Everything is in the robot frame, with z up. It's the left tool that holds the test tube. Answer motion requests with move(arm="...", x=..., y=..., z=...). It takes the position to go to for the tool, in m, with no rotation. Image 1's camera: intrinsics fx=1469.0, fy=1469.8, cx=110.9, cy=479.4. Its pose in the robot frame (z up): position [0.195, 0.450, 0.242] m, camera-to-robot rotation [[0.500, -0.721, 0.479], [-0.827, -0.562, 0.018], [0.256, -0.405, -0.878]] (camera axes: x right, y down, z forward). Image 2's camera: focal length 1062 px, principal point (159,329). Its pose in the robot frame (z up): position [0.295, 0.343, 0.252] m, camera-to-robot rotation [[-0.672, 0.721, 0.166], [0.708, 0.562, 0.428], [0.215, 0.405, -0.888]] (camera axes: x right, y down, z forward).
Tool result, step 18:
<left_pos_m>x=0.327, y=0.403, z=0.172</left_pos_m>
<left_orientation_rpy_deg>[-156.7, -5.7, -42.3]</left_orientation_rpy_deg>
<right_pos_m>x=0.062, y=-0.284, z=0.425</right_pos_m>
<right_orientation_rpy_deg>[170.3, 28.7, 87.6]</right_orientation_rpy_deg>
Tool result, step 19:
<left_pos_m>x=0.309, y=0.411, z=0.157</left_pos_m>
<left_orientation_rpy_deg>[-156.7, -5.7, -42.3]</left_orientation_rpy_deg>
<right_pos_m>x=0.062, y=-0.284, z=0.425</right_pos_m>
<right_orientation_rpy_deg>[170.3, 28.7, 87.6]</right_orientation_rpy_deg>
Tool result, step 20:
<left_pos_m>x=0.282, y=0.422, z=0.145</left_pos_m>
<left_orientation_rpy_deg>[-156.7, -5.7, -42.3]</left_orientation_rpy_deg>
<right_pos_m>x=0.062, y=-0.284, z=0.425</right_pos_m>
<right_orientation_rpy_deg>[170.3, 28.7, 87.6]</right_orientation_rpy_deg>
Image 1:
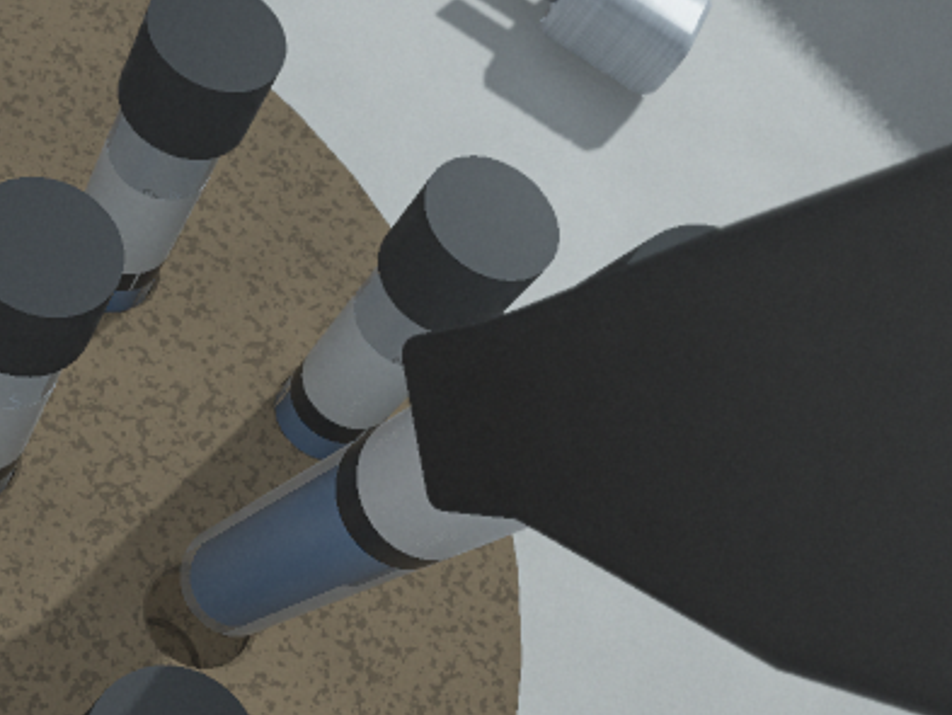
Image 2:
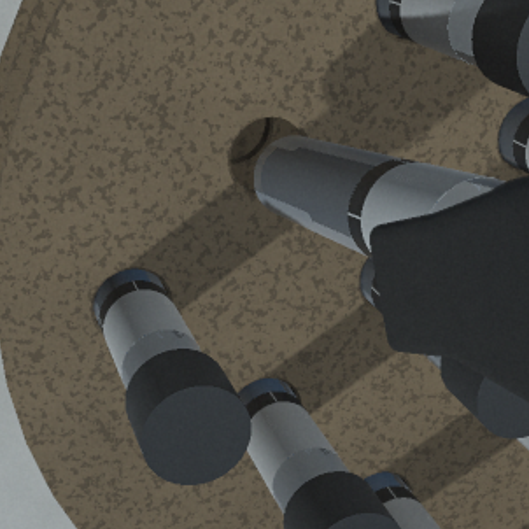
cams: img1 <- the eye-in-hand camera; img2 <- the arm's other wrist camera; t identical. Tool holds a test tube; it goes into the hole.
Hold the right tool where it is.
move(arm="right", x=0.062, y=-0.284, z=0.425)
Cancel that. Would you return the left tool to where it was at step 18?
move(arm="left", x=0.327, y=0.403, z=0.172)
